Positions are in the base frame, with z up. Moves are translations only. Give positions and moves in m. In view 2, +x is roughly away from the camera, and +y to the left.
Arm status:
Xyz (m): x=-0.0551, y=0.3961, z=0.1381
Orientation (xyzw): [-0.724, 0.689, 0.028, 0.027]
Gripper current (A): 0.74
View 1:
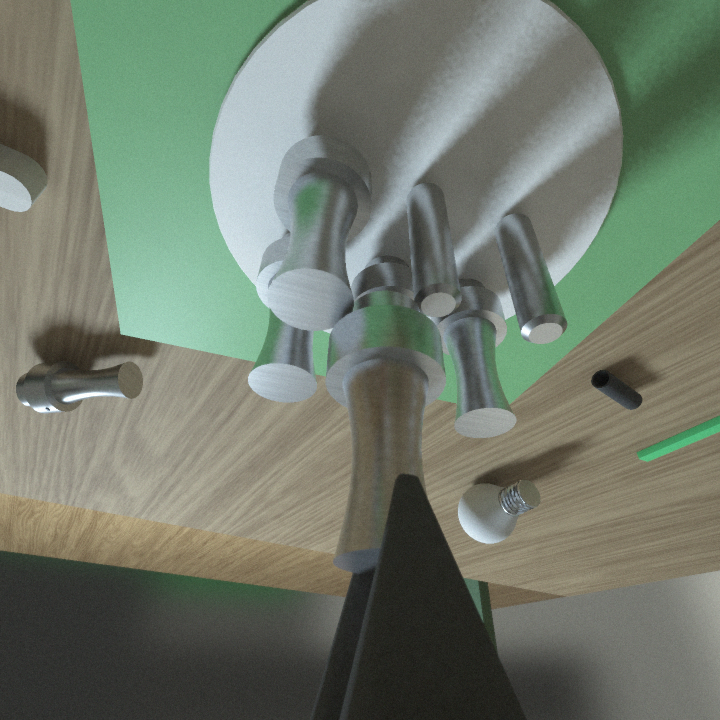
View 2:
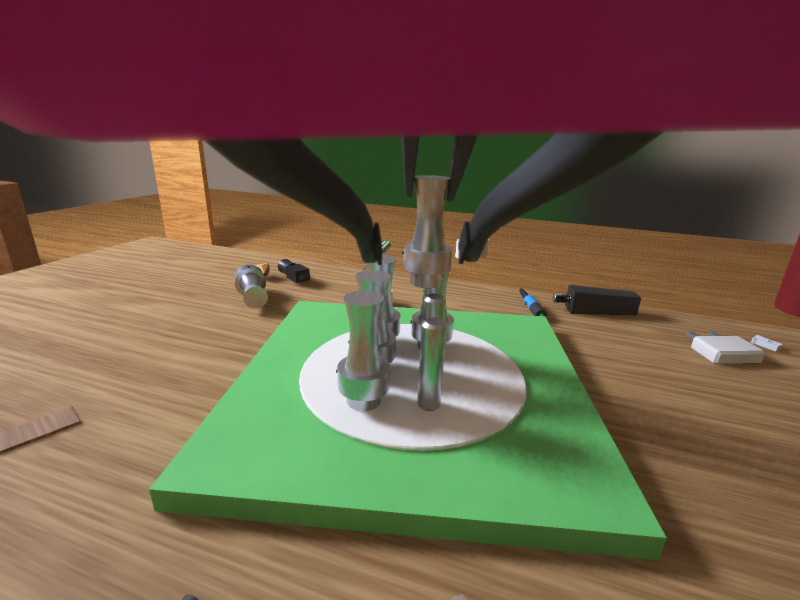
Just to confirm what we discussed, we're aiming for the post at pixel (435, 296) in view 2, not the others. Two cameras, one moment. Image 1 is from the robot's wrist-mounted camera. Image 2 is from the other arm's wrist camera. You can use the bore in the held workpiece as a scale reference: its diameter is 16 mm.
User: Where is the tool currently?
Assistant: x=-0.0551, y=0.3961, z=0.1381
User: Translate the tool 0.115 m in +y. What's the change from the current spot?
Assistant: x=0.0000, y=0.1150, z=0.0000
